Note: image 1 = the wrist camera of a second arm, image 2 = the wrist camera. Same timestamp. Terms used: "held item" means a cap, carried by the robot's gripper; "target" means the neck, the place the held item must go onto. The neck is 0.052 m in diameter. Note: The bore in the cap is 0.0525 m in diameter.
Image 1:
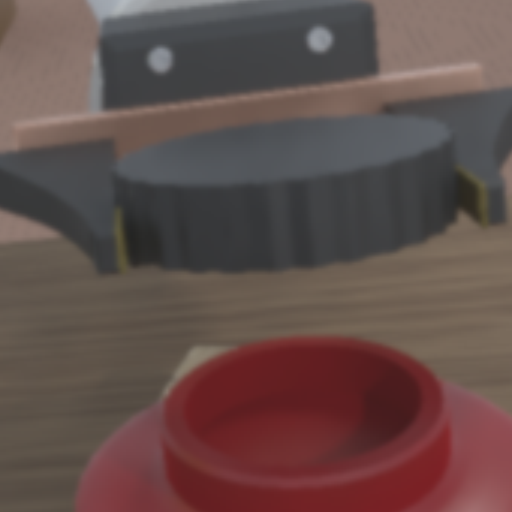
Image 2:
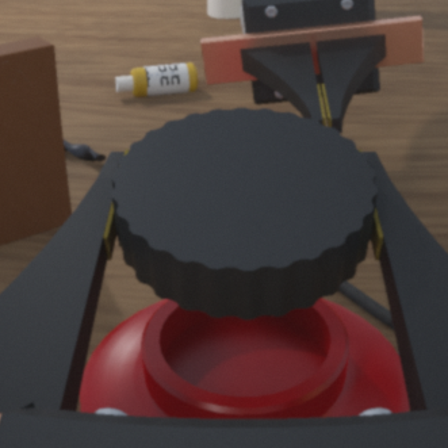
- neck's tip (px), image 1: (301, 400)
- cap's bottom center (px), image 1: (288, 226)
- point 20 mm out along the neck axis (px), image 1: (293, 300)
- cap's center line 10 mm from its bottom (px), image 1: (282, 168)
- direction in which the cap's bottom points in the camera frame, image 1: [0.12, 0.96, 0.26]
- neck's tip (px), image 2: (245, 336)
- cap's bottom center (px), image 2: (244, 224)
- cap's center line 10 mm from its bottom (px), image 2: (244, 190)
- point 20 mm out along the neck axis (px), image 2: (245, 273)
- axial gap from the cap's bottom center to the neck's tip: 33.8 mm
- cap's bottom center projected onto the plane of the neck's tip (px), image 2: (244, 336)
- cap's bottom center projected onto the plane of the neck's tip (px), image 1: (302, 400)
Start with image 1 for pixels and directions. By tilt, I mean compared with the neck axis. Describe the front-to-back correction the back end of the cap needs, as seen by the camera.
Leaning toward the camera
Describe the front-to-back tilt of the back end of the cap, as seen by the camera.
Leaning away from the camera
